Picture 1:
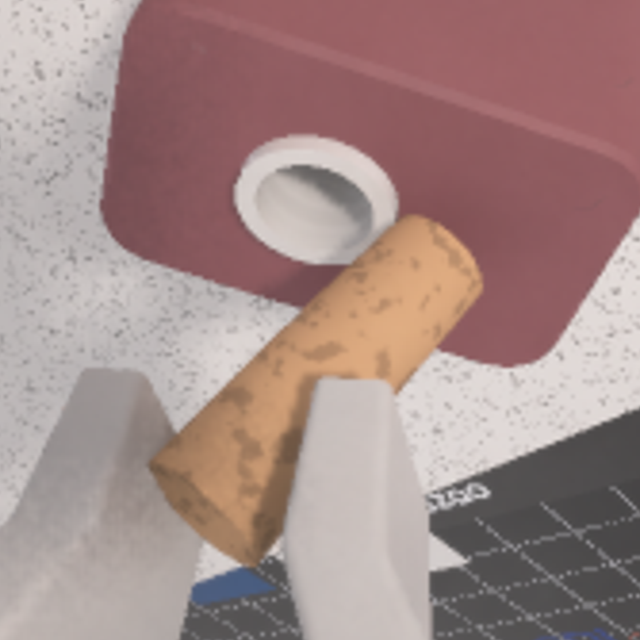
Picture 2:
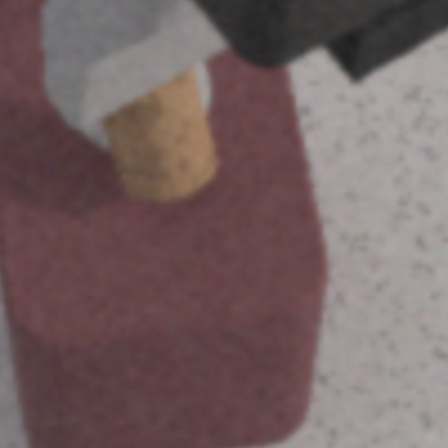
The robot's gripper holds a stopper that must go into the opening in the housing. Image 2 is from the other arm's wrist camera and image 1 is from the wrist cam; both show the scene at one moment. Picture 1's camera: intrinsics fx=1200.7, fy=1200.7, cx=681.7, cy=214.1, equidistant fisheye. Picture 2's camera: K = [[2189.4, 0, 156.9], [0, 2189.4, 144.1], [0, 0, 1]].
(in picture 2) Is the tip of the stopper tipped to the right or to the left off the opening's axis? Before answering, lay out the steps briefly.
Tip at (170, 171)
10 mm back along its center line: (149, 103)
If it were straight, that would be at (170, 130)
The difference has a component of 20.7 px to the left
At about 8.74 px/mm, that's 20.7 / 8.74 = 2.4 mm
Its tail end leans asin(2.4 / 10) = 14° that way, so its tip points to the right
So: right
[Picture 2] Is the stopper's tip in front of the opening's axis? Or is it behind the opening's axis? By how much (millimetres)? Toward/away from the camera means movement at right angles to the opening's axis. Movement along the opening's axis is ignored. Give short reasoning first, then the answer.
Picture 2: tip at (170, 171), opening at (140, 88)
Picture 1: tip at (436, 259), opening at (314, 209)
Let g be the gap along the axis, d the offset away from picture 2's camera, and s the offset to the right in picture 2
s ≈ 3.4 mm
In picture 2 it looks -9.8 mm out along the axis: 0.5 g + 0.87 d - 0.01 s = -9.8
In picture 1 it looks 1.2 mm out along the axis: 0.74 g - 0.11 d - 0.66 s = 1.2
Solving: g = 2.8 mm, d = -12.8 mm
So: in front, 12.8 mm
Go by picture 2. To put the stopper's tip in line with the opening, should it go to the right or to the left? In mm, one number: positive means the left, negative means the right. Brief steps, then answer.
Tip at (170, 171), opening at (140, 88)
Gap along the axis ≈ 2.8 mm
Pushed straight in, it lands at (170, 182)
Its miss has a component of 28.2 px to the right
Scale that way ≈ 8.31 px/mm
Offset = 28.2 / 8.31 = 3.4 mm
So: 3.4
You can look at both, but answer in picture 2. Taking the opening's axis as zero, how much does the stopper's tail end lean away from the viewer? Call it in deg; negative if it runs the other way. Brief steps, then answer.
If it were straight, the stopper would be seen about 28° from end-on
It's seen about 54° from end-on
Its tail end leans 54 - 28 = 26° away from the viewer, so its tip points toward the viewer
So: 26
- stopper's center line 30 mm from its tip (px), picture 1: (241, 470)
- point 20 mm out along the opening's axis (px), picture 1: (270, 366)
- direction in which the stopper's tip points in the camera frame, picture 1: [0.48, -0.61, 0.63]
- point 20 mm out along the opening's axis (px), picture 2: (138, 0)
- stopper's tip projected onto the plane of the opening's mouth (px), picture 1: (440, 238)
